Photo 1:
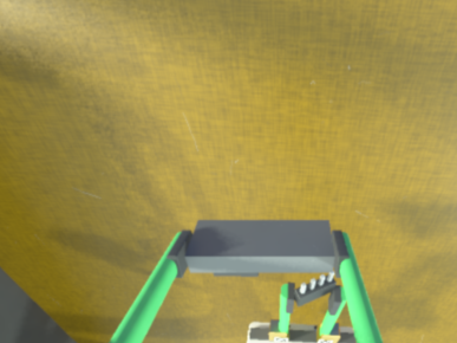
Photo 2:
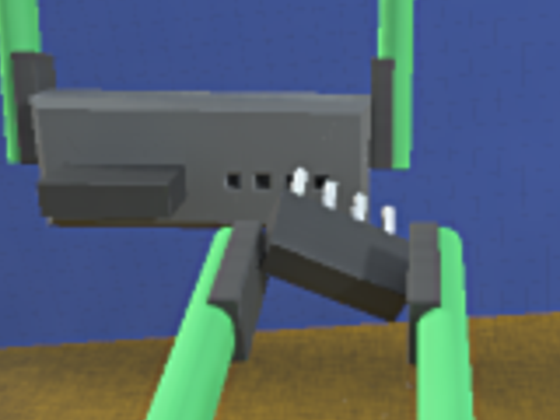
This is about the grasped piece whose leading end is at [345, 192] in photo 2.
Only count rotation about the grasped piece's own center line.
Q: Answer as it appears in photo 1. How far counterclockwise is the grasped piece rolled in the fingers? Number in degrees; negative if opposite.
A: 27
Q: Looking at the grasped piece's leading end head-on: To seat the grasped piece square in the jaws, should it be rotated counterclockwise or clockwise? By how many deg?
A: 27° clockwise
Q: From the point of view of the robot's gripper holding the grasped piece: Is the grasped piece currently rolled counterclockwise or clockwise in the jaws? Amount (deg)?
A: 27° clockwise
